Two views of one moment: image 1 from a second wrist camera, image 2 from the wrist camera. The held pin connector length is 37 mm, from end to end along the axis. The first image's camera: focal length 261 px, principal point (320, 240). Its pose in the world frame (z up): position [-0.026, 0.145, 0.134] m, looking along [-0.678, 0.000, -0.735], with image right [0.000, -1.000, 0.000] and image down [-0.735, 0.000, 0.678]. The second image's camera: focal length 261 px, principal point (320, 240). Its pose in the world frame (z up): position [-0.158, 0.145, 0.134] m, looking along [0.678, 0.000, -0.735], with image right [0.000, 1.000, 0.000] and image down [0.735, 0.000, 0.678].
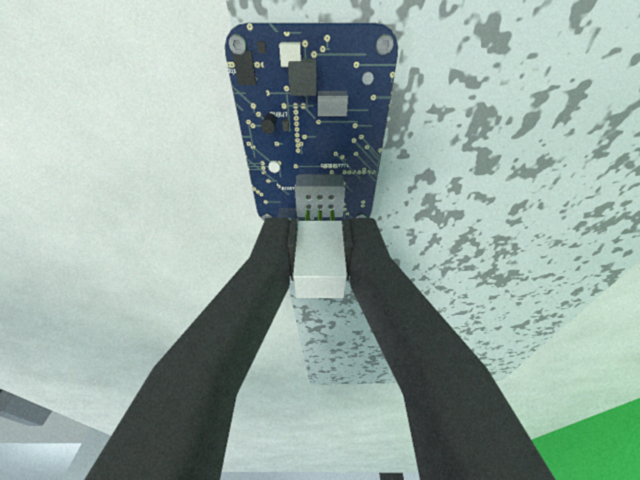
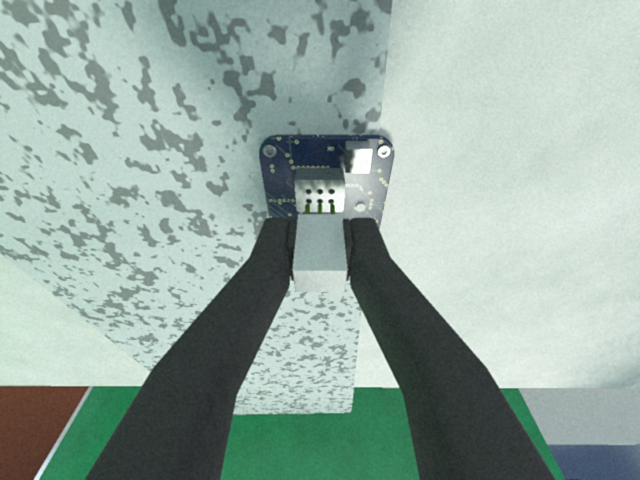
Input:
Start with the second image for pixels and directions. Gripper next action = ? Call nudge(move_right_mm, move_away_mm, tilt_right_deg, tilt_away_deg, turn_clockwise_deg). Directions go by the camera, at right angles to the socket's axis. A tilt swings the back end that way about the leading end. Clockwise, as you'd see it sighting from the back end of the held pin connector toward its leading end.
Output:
nudge(0.0, 0.0, 0, 0, 0)
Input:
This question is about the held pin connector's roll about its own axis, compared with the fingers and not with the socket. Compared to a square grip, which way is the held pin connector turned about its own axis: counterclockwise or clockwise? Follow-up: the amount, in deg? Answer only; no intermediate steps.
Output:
0°
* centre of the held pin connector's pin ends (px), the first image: (319, 216)
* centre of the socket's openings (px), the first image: (319, 202)
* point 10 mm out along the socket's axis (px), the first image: (319, 215)
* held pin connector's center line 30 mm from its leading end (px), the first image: (319, 270)
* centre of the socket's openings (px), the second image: (320, 196)
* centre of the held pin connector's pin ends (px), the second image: (320, 210)
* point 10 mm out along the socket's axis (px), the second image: (320, 210)
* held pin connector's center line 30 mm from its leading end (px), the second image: (320, 264)
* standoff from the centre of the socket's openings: 10.4 mm
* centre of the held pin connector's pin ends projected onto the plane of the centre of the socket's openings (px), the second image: (320, 196)
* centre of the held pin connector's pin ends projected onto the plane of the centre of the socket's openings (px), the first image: (319, 202)
